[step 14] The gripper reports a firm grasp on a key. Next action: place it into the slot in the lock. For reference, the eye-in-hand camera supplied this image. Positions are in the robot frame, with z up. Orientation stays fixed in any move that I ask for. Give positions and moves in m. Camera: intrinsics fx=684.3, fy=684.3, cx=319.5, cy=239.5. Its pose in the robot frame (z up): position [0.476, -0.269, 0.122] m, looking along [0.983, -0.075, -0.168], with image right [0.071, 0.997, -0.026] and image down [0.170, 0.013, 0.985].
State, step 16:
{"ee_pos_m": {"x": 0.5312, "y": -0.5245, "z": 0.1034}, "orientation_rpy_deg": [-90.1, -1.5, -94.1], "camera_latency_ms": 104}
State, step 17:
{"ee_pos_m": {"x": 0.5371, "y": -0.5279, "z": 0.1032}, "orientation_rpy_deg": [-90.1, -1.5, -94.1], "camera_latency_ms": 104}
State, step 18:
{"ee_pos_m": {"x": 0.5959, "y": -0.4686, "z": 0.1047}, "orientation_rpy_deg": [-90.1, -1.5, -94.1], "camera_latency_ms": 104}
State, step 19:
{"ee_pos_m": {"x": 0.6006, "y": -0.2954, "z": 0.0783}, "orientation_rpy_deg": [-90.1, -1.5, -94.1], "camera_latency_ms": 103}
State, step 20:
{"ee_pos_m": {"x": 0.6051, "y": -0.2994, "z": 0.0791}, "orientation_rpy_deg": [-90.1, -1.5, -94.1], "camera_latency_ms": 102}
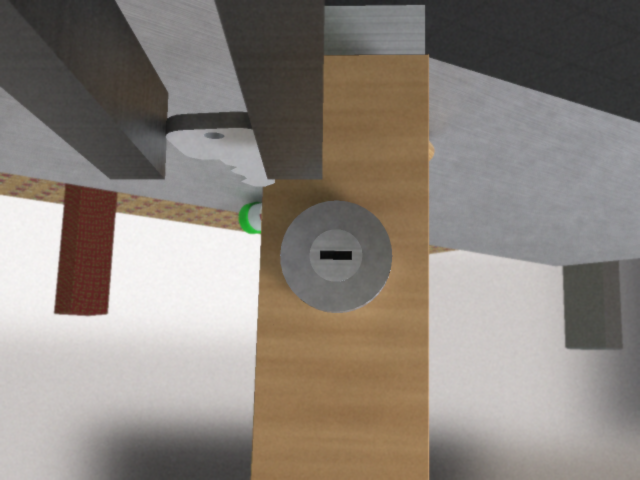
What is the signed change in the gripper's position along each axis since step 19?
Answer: {"x": 0.0045, "y": -0.0040, "z": 0.0008}
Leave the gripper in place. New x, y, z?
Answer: {"x": 0.6051, "y": -0.2994, "z": 0.0791}
